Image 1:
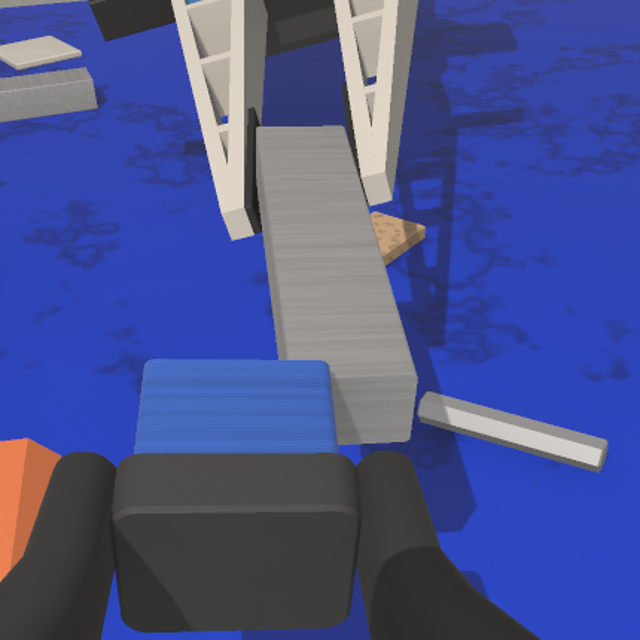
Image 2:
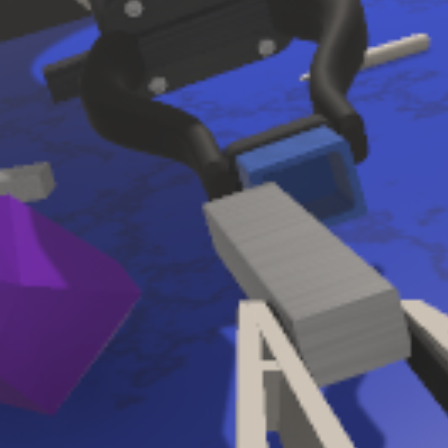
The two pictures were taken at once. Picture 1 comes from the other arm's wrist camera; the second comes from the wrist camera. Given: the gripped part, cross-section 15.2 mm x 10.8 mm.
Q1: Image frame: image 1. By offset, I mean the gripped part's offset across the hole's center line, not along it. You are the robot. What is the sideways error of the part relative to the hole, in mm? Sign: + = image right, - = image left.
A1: +13.7 mm
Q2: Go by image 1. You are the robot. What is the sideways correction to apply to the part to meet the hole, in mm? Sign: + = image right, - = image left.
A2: -13.7 mm
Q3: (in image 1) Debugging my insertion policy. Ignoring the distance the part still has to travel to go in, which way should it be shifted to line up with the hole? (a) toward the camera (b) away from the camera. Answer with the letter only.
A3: a
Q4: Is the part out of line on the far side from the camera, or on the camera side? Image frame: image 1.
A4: On the far side from the camera, 1.4 mm.
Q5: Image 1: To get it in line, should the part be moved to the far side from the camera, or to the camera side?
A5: To the camera side, 1.4 mm.
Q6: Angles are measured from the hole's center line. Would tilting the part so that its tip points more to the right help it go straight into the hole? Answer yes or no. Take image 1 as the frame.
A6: no
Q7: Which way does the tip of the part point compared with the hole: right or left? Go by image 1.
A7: Right
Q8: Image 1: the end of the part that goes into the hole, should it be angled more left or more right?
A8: left
